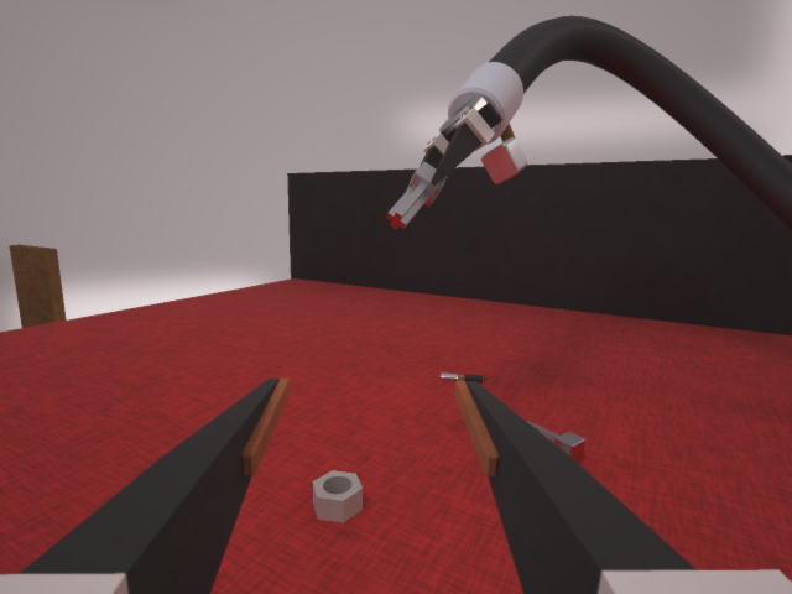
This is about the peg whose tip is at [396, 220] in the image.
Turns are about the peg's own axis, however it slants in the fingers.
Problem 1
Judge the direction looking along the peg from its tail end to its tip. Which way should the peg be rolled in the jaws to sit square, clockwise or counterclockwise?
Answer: Counterclockwise
